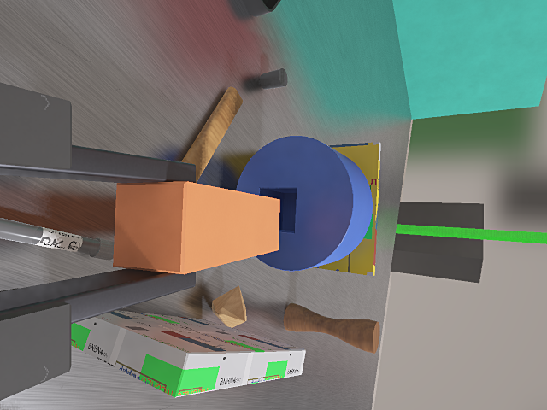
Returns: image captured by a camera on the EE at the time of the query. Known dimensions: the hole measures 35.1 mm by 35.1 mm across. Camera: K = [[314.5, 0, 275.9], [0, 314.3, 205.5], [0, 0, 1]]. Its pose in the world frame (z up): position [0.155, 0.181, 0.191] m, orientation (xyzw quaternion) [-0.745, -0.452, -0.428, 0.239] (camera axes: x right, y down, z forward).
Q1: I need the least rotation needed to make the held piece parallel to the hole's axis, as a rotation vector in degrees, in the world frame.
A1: [9, -6, 0]
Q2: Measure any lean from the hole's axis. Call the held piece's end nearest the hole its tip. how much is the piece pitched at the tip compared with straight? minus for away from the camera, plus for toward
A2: -11.0°
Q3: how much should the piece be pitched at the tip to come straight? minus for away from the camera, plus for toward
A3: +11.0°
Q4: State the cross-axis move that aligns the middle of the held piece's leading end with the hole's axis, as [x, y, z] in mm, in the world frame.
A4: [-9.7, 6.0, -4.4]
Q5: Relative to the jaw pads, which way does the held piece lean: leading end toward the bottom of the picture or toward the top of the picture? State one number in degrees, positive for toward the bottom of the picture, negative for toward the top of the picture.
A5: 2.6
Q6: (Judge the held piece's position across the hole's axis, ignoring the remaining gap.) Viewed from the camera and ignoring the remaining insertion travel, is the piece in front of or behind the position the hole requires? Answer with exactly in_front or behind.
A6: in_front
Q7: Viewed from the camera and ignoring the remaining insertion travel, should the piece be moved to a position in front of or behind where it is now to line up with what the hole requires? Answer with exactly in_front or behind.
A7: behind
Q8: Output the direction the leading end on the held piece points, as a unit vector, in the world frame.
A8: [0.51, 0.84, -0.19]
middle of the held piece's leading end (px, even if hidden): (256, 223)
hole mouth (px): (276, 209)
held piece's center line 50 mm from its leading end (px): (220, 224)
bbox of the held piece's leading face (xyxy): [235, 200, 279, 248]
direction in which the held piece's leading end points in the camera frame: [0.34, 0.05, 0.94]
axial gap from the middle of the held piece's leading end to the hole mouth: 32.8 mm
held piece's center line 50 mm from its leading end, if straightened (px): (207, 223)
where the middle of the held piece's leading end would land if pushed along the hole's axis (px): (280, 224)
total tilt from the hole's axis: 11.1 degrees
